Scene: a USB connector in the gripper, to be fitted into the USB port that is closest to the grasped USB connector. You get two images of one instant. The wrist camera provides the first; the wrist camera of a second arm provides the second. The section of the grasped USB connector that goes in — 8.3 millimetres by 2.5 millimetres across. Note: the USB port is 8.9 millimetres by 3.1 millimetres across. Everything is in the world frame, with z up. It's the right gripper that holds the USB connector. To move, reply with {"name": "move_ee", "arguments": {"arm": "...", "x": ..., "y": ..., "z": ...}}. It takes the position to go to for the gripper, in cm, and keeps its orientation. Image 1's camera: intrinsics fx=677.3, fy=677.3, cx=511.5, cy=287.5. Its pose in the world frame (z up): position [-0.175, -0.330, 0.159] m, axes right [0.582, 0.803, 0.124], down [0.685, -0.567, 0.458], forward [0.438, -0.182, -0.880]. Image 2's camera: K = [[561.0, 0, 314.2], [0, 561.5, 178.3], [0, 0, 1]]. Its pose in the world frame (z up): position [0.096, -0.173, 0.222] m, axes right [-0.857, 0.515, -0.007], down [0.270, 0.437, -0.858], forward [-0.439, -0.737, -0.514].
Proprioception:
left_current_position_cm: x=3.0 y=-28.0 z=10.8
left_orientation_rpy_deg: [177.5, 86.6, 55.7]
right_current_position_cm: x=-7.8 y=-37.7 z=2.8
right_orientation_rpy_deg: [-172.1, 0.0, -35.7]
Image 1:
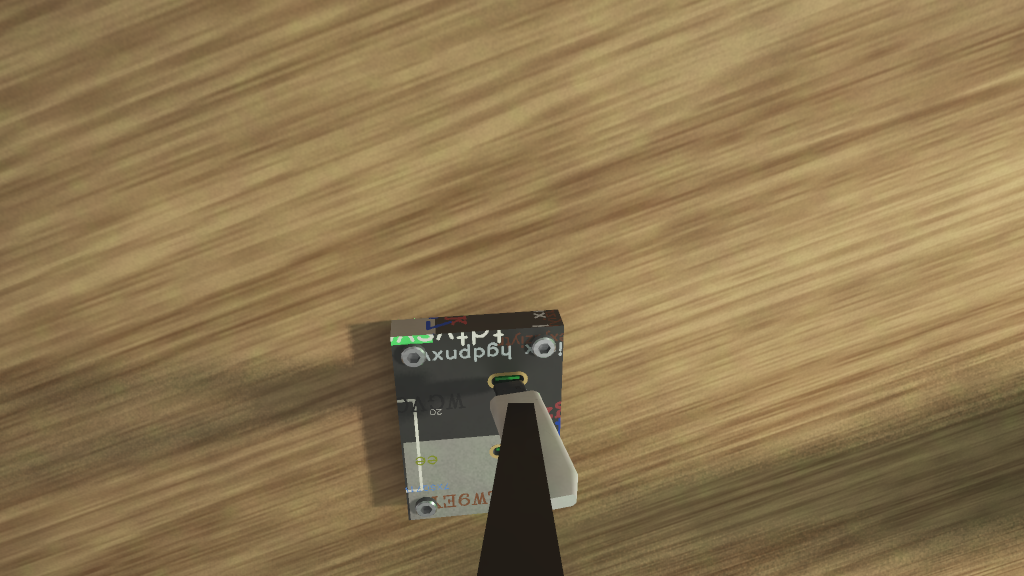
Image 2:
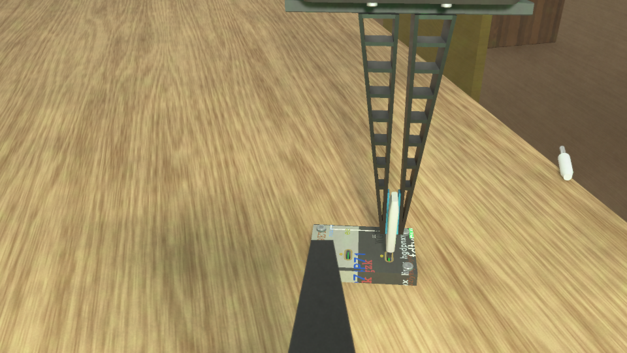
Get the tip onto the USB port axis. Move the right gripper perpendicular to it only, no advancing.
{"name": "move_ee", "arguments": {"arm": "right", "x": -7.8, "y": -37.7, "z": 2.8}}
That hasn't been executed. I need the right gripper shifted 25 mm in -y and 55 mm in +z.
{"name": "move_ee", "arguments": {"arm": "right", "x": -7.8, "y": -40.2, "z": 8.3}}
